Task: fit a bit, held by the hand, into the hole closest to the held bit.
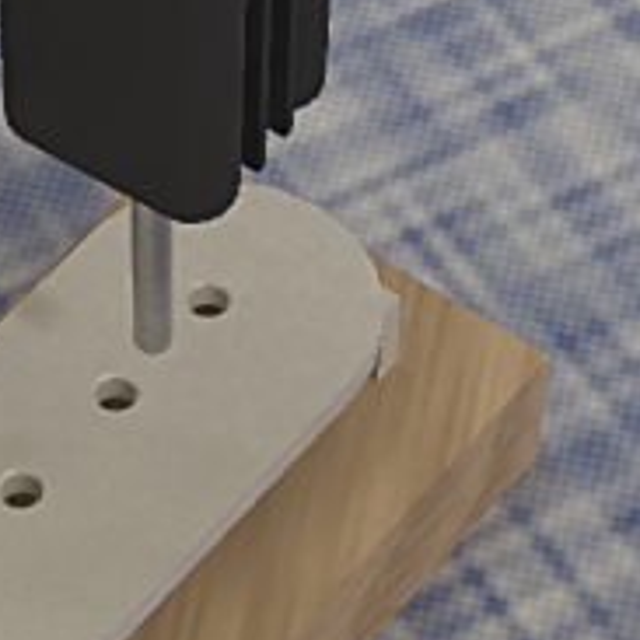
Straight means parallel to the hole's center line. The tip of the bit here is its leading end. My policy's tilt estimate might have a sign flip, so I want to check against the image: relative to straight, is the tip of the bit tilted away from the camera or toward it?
The tip is tilted away from the camera.
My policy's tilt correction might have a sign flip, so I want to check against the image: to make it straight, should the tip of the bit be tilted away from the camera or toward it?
The tip should be tilted toward the camera.
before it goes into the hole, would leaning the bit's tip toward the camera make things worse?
no
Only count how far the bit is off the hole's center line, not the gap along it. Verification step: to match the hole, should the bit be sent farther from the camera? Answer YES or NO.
YES
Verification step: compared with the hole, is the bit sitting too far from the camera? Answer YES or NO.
NO
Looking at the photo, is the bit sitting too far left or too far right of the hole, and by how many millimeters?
Too far right, 3 mm
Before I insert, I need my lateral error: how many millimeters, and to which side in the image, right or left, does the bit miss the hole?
3 mm, right
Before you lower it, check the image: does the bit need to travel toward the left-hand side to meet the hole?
Yes
